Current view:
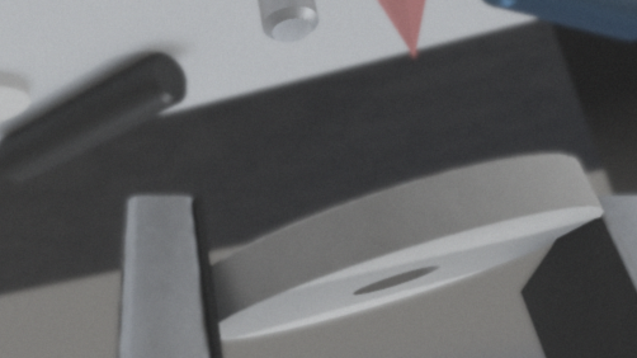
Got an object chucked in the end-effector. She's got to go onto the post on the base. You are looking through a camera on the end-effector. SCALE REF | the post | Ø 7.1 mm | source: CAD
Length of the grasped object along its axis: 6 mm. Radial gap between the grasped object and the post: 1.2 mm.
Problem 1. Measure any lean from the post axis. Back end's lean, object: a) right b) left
a

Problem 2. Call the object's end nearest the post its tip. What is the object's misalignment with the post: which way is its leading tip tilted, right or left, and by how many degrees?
Left, 10 degrees

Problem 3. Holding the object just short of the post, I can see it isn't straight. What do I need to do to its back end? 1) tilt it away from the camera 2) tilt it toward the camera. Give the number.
2

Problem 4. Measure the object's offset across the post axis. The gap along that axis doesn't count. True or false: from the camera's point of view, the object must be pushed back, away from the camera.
False

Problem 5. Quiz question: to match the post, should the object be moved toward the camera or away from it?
Toward it

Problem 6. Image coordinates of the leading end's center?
(376, 232)

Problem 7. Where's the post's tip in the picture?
(291, 30)

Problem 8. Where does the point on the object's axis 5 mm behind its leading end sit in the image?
(393, 275)

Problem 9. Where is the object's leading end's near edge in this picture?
(384, 189)

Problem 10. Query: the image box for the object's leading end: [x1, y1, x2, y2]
[190, 152, 575, 294]

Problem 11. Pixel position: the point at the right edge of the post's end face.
(311, 26)

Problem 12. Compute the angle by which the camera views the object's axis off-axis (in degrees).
81°

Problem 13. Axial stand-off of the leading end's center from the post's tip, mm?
28.0 mm

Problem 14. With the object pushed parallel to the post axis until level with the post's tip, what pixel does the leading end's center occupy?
(333, 32)

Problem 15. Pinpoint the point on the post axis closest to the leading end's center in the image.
(328, 230)
